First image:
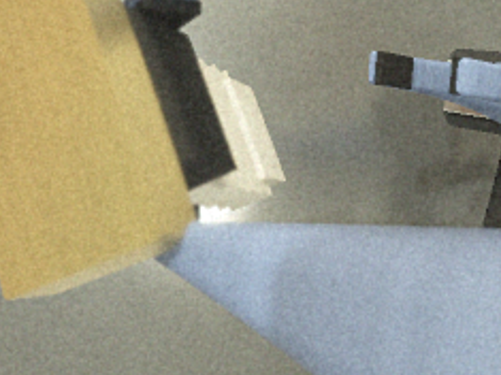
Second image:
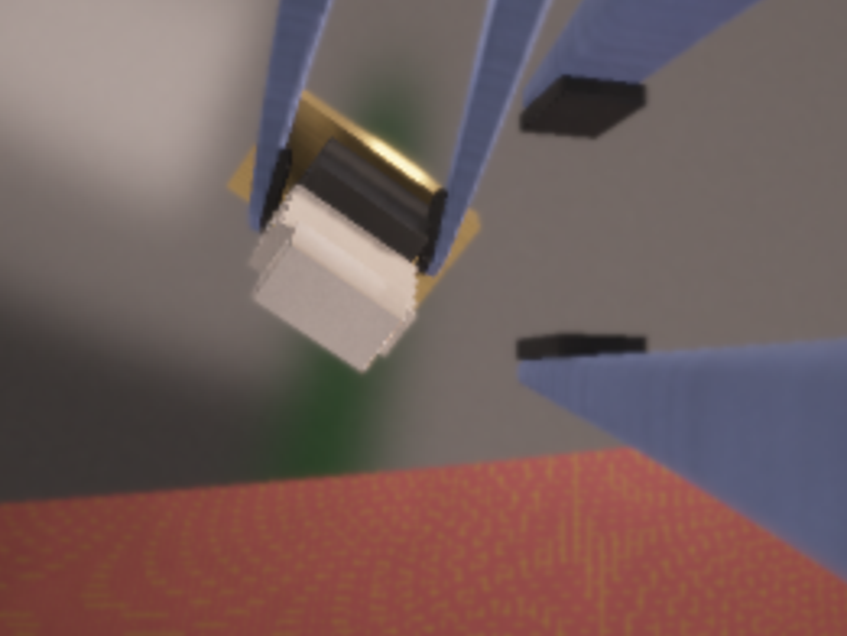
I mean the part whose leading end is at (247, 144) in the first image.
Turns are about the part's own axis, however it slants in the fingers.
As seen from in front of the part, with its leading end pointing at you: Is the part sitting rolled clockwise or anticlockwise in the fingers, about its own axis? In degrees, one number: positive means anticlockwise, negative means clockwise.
-21
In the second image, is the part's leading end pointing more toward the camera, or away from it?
Toward
